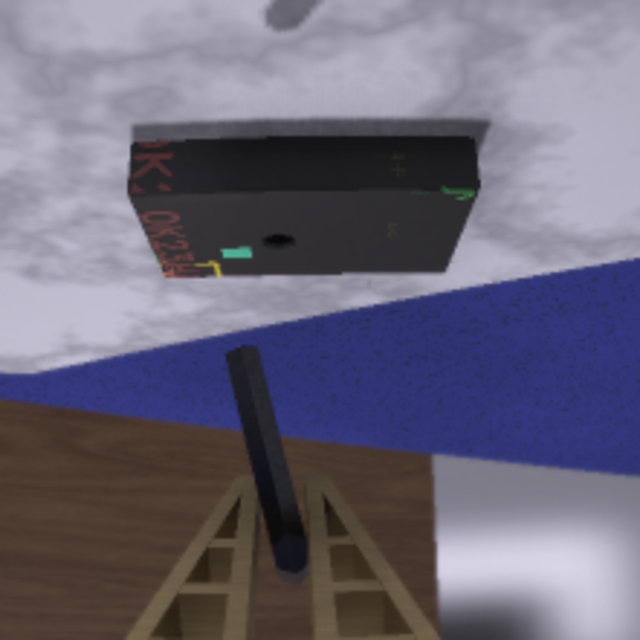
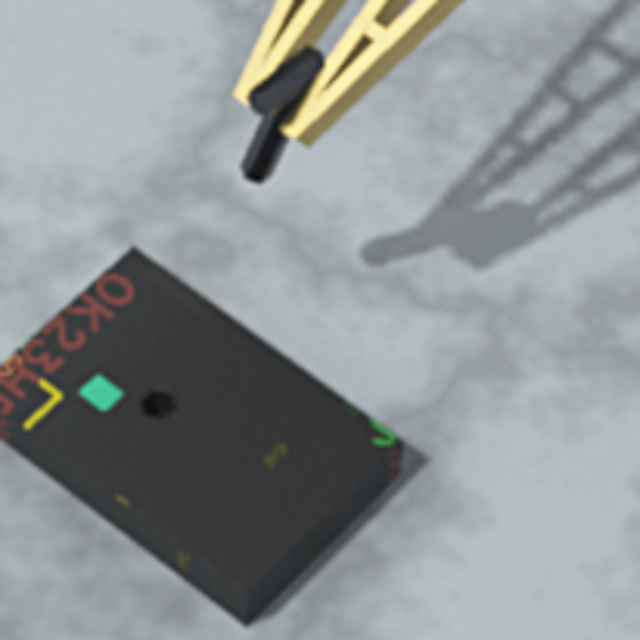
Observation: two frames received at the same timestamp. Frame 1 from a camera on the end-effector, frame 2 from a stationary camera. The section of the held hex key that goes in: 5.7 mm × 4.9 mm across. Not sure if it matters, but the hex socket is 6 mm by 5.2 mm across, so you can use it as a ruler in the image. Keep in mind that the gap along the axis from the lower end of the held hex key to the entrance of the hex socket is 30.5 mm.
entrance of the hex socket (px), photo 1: (278, 241)
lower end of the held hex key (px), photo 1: (241, 352)
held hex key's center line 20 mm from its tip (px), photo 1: (273, 482)
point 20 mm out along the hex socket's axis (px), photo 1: (279, 341)
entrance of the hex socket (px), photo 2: (159, 402)
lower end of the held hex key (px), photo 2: (255, 172)
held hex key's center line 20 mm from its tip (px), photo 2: (286, 105)
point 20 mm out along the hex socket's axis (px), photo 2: (157, 332)
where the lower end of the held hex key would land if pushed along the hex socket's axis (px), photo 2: (253, 281)
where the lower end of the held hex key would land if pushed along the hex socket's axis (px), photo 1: (244, 168)

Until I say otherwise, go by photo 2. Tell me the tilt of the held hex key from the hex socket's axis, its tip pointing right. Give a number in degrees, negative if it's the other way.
-13.8

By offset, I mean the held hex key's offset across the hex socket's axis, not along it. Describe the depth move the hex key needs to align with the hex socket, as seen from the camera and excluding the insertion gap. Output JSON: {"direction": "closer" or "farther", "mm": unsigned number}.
{"direction": "closer", "mm": 24.4}

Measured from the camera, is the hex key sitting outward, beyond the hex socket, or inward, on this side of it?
Outward

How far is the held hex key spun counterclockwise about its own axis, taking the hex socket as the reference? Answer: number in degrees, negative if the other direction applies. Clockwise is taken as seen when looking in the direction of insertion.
-1.2

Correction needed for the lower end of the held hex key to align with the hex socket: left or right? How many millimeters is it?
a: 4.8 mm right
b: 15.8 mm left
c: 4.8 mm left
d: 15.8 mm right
b

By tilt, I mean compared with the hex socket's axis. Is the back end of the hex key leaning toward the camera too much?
Yes

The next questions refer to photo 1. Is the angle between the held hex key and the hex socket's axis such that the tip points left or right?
left
